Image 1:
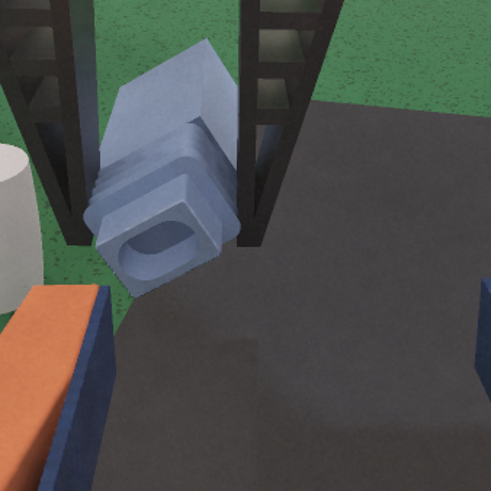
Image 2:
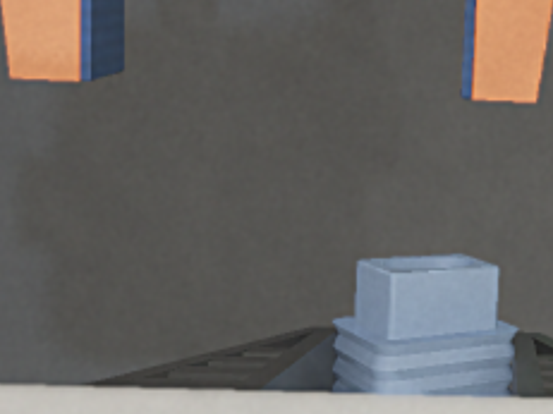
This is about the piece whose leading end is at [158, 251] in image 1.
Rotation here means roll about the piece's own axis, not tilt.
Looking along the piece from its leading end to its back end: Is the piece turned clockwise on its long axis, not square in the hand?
no
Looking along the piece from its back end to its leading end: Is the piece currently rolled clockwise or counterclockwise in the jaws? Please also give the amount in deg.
31° clockwise
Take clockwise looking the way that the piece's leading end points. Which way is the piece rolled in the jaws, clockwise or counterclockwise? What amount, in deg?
31° clockwise
